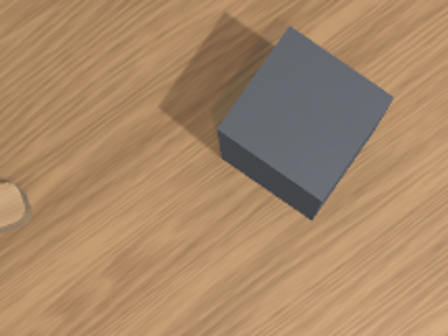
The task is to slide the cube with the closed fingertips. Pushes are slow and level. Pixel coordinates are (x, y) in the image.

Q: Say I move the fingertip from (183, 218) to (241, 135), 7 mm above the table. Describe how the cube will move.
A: It slides, and turns clockwise by about 30° (seen from above).
